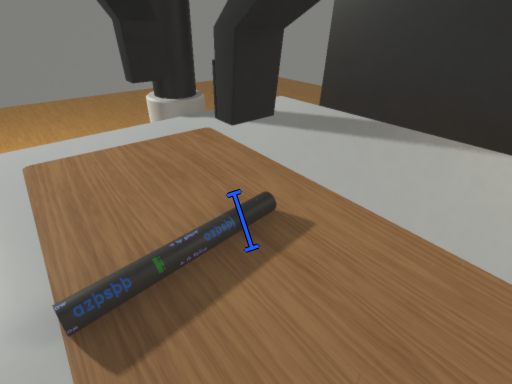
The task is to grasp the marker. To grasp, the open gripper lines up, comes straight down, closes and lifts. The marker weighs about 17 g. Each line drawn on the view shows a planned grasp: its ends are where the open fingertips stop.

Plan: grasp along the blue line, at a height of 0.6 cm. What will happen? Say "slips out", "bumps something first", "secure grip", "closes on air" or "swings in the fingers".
secure grip
